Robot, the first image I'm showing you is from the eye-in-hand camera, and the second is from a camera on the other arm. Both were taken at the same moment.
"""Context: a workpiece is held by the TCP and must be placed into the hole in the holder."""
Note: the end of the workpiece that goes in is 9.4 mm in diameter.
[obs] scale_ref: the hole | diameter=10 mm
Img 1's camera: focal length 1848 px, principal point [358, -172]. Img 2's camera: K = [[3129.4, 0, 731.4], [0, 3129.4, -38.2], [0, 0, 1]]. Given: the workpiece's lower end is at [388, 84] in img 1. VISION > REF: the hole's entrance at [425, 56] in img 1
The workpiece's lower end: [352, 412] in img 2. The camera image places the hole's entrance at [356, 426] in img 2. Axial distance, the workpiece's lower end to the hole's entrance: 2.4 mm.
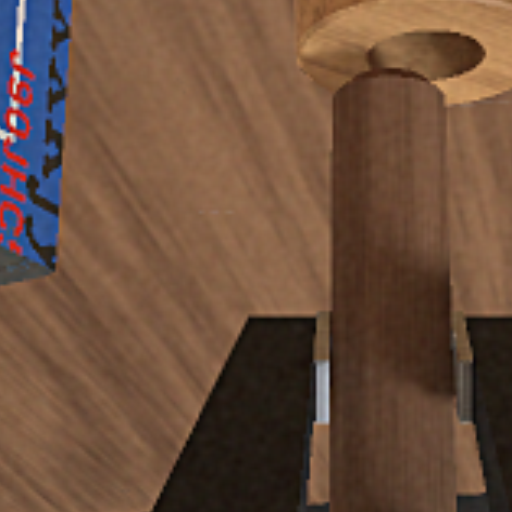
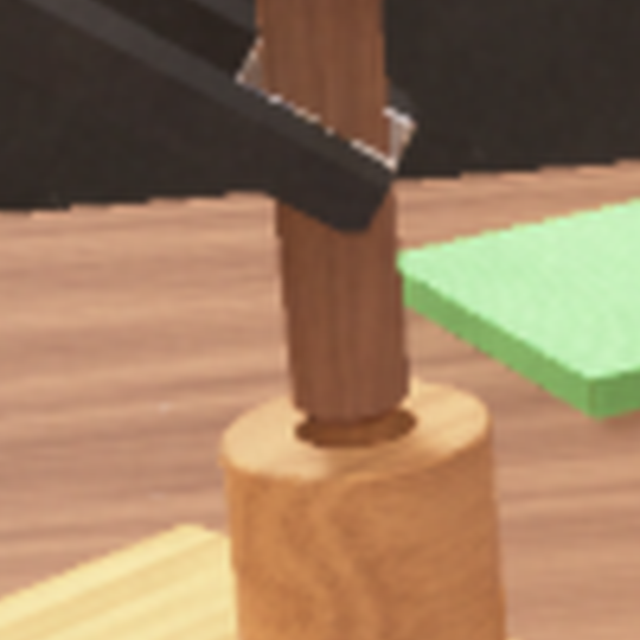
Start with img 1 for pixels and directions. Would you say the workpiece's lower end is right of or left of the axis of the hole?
Left
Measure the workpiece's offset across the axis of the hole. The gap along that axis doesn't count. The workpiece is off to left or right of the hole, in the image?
Left
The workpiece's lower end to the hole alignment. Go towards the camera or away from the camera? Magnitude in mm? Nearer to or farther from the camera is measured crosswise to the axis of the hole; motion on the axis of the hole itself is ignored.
0 mm
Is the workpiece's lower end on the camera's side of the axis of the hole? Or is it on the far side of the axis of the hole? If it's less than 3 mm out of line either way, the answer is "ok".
ok
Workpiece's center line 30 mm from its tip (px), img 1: [392, 453]
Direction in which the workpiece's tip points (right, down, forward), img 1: [0.00, -0.85, 0.53]
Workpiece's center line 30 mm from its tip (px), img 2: [321, 48]
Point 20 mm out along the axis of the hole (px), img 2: [337, 187]
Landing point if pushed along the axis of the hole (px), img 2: [354, 440]
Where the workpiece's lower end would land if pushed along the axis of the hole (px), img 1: [387, 58]
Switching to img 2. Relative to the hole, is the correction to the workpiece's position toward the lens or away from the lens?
Away from the lens
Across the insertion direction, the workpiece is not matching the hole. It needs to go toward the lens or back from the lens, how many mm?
Back from the lens, 3 mm.
